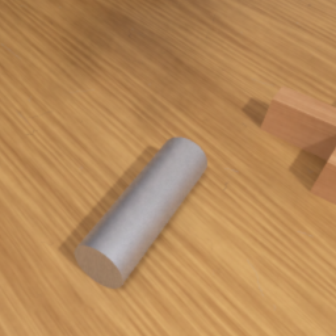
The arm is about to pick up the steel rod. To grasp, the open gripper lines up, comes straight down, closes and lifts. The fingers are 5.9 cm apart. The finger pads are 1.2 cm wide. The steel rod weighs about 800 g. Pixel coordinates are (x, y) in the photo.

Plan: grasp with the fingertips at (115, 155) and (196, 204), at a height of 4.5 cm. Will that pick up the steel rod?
No.
